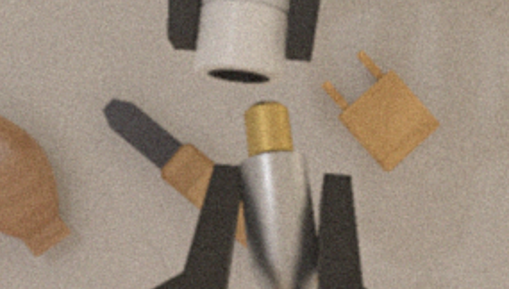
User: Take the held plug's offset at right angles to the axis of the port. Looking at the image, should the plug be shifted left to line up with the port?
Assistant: Yes

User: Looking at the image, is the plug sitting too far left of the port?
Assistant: No

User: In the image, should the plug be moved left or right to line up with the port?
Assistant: Left

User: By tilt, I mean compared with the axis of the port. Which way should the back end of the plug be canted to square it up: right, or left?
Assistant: It should be canted left.

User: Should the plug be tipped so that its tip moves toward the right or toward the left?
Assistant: Its tip should move toward the right.

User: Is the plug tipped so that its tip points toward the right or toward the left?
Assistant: Its tip points toward the left.

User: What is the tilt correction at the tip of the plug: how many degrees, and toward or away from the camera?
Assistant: 11.6° toward the camera

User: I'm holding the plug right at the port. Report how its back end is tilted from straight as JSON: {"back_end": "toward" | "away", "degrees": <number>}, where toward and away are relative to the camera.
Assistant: {"back_end": "toward", "degrees": 11.6}
